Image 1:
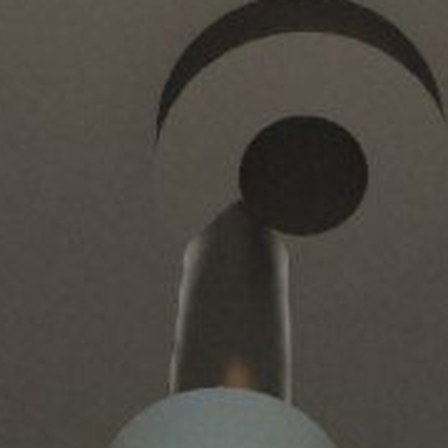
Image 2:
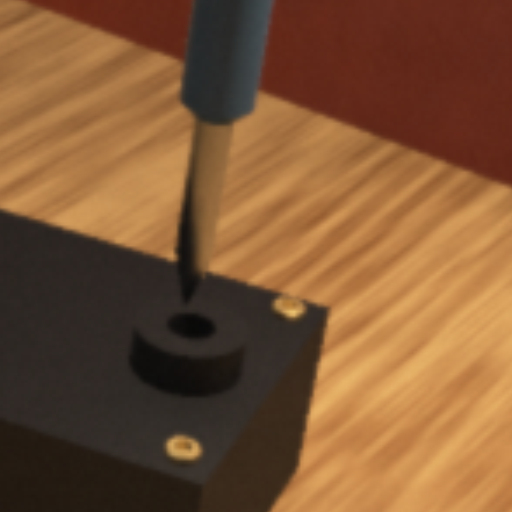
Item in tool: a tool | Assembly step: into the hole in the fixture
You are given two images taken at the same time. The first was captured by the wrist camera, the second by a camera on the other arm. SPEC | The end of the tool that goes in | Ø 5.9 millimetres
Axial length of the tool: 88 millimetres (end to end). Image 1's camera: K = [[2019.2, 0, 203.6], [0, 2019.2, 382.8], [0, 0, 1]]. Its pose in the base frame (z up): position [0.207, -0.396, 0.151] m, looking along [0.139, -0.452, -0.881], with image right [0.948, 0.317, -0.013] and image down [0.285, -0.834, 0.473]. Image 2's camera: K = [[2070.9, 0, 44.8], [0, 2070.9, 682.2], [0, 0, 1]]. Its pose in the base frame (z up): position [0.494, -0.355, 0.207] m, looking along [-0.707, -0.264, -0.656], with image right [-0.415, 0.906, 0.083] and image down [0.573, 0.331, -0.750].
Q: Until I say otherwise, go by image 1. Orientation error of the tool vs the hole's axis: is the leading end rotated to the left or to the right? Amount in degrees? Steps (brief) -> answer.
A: Leading end at [239, 206]
20 mm back along its center line: [230, 361]
If it were straight, that would be at [240, 364]
The difference has a component of 9.8 px to the left
At about 19.97 px/mm, that's 9.8 / 19.97 = 0.5 mm
Its back end leans asin(0.5 / 20) = 1° that way, so its leading end points to the right
Answer: 1° right

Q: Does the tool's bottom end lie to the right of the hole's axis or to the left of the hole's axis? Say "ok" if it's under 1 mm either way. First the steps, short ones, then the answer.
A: Leading end at [239, 206], hole at [303, 176]
Gap along the axis ≈ 1.6 mm
Pushed straight in, it lands at [239, 196]
Its miss has a component of 64.4 px to the left
Scale that way ≈ 16.87 px/mm
Offset = 64.4 / 16.87 = 3.8 mm
Answer: left

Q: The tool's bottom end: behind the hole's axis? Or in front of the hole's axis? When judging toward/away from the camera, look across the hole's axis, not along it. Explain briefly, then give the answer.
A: Image 1: leading end at [239, 206], hole at [303, 176]
Image 2: leading end at [185, 303], hole at [191, 325]
Let g be the gap along the axis, d the offset away from image 1's camera, and s the offset to the right in image 1
s ≈ -3.8 mm
In image 1 it looks 1.4 mm out along the axis: 0.38 g + 0.92 d + 0.04 s = 1.4
In image 2 it looks 3.2 mm out along the axis: 0.86 g - 0.04 d - 0.51 s = 3.2
Solving: g = 1.5 mm, d = 1.1 mm
Answer: behind
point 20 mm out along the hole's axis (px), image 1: [315, 328]
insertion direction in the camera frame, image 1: [0.01, -0.47, 0.88]
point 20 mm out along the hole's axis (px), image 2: [208, 209]
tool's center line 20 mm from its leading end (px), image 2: [204, 186]
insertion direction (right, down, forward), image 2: [-0.08, 0.75, 0.66]
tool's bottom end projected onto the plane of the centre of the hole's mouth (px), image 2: [184, 312]
